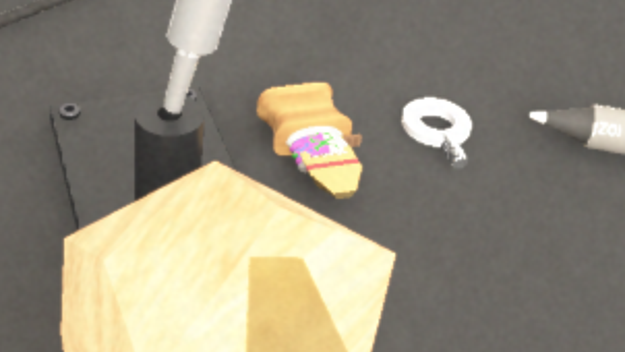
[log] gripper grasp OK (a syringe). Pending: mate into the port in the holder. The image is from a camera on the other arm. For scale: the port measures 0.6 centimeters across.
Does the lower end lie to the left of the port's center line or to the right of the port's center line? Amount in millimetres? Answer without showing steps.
Right, 0.6 mm

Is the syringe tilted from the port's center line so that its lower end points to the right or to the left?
Left

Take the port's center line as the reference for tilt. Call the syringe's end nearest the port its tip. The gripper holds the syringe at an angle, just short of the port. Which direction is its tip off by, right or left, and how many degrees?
Left, 12 degrees
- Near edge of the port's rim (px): [169, 121]
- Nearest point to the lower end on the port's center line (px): [169, 104]
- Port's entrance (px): [169, 113]
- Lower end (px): [172, 107]
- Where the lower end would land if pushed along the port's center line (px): [171, 116]
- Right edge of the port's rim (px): [181, 114]
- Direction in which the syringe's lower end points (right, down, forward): [-0.26, 0.81, 0.53]
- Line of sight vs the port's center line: 52°
